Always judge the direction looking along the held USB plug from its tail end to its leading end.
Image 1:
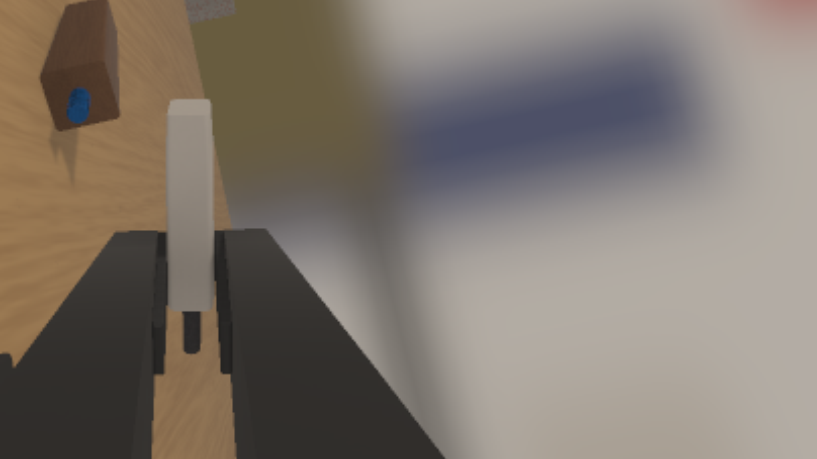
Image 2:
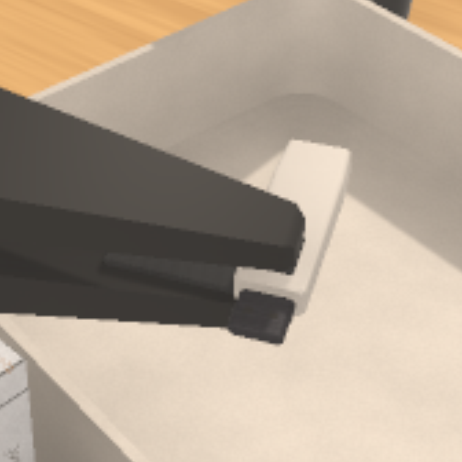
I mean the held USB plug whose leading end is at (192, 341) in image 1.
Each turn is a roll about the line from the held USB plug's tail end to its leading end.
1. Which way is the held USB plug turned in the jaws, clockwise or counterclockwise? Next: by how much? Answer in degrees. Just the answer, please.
2° clockwise
